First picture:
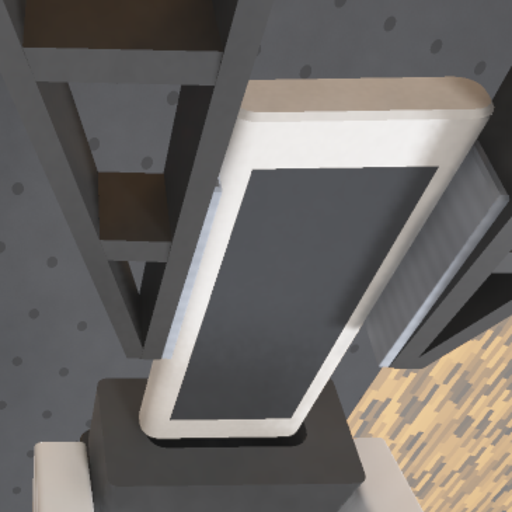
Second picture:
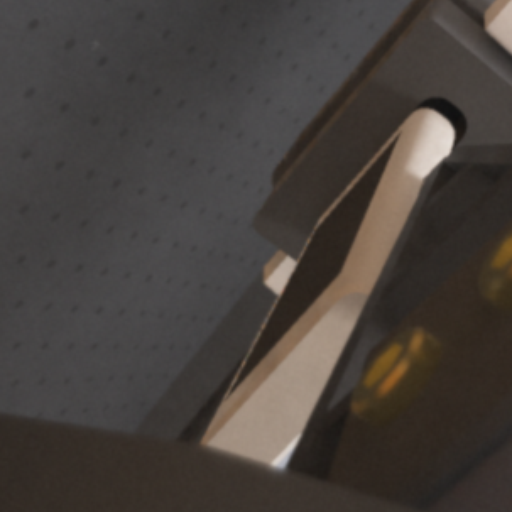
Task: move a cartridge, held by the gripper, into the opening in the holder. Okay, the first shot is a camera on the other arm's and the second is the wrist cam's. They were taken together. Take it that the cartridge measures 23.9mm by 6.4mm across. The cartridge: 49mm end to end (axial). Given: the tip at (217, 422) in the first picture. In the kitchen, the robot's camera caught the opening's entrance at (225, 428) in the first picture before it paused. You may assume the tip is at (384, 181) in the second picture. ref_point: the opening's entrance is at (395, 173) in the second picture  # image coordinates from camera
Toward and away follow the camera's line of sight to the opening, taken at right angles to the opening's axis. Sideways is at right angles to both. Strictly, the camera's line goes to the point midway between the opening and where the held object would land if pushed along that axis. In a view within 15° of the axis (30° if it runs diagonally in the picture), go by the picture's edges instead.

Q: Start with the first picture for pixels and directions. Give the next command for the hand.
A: Move the cartridge 1.5 mm to the right. Then guide it straight in.
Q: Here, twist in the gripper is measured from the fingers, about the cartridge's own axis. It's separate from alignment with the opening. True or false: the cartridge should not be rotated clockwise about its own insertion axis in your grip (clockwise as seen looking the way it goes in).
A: False
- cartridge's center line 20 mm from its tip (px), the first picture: (258, 328)
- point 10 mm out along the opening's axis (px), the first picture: (244, 386)
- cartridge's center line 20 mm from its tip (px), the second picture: (357, 246)
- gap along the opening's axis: 0.9 mm
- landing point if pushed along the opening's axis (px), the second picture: (385, 178)
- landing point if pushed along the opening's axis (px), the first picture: (215, 425)
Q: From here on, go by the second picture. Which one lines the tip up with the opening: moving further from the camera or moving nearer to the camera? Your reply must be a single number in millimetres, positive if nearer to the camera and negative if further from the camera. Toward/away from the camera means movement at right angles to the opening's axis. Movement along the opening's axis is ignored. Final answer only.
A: 1.2
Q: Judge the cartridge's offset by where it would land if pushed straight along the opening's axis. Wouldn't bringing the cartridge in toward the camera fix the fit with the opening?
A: Yes
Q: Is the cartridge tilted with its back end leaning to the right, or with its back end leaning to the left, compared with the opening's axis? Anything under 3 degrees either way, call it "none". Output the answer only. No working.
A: none
